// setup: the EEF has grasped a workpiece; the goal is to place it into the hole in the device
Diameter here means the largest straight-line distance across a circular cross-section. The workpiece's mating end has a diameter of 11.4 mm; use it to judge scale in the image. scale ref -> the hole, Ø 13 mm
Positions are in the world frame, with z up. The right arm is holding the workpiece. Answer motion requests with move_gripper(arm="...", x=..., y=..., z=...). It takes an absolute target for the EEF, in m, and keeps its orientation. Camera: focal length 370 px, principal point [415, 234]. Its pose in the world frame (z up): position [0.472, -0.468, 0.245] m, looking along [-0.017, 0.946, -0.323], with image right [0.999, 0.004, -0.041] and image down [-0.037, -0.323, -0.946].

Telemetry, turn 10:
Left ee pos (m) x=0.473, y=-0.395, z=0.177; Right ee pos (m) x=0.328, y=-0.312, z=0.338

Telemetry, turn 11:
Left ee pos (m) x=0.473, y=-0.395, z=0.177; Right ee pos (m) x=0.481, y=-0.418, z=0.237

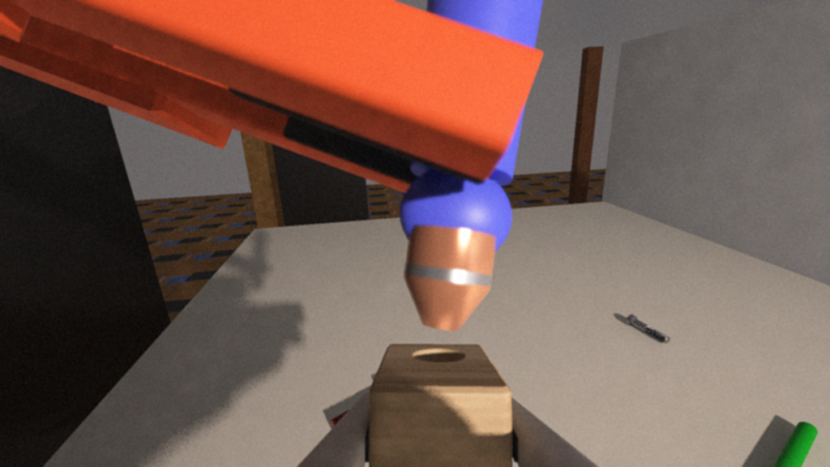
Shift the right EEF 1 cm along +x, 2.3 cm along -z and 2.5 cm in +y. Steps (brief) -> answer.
Now at x=0.481, y=-0.418, z=0.237
Move by x=0.010, y=0.025, z=-0.023
x: 0.481 + 0.010 = 0.491
y: -0.418 + 0.025 = -0.393
z: 0.237 - 0.023 = 0.214
Answer: move_gripper(arm="right", x=0.491, y=-0.393, z=0.214)

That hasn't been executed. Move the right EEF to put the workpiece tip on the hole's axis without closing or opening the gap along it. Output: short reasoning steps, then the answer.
Now at x=0.481, y=-0.418, z=0.237
Move by x=0.002, y=0.043, z=-0.018
x: 0.481 + 0.002 = 0.483
y: -0.418 + 0.043 = -0.375
z: 0.237 - 0.018 = 0.219
Answer: move_gripper(arm="right", x=0.483, y=-0.375, z=0.219)
